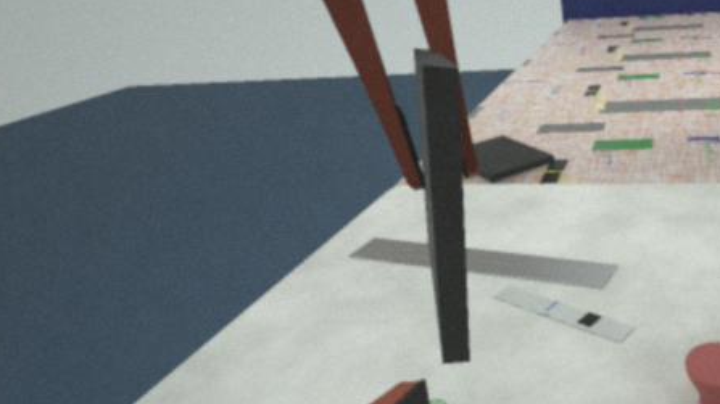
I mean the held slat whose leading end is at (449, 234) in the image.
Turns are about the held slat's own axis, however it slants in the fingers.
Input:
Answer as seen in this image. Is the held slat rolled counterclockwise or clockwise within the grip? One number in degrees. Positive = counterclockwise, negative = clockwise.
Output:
-15
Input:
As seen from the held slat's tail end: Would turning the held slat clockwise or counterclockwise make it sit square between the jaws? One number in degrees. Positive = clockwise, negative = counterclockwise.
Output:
15
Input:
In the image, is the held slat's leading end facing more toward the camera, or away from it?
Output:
toward
